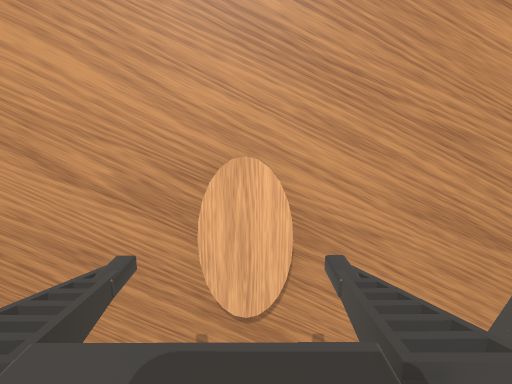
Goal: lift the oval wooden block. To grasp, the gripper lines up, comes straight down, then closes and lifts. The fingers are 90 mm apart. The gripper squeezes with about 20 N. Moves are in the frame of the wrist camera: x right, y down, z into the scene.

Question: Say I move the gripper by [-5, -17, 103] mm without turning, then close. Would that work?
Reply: No
